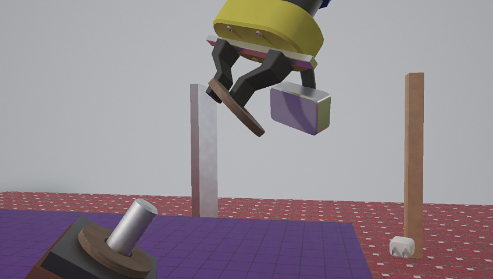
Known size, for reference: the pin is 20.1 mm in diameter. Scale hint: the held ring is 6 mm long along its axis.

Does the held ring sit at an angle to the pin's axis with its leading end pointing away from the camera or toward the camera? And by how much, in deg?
away, 14°
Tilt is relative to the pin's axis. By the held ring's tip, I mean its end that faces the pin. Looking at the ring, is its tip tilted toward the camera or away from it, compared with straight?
away
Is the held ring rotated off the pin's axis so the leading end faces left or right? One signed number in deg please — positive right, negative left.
-12
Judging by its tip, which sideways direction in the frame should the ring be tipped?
Right
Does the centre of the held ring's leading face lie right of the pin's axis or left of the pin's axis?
right
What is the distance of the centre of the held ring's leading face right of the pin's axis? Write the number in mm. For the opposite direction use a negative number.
+13.8
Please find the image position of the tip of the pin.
(148, 204)
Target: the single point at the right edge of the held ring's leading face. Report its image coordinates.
(259, 136)
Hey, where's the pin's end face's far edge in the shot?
(149, 202)
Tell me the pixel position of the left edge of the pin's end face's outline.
(139, 198)
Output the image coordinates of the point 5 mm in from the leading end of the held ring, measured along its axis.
(238, 105)
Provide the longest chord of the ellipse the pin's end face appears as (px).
21 px
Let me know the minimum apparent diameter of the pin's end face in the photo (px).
4 px
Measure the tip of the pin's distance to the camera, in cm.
28.9 cm
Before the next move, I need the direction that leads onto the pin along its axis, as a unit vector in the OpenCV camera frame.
[-0.55, 0.83, -0.11]
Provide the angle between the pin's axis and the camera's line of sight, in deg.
80°
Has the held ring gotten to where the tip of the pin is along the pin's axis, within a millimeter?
no
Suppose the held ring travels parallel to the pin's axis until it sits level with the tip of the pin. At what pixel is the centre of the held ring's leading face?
(163, 214)
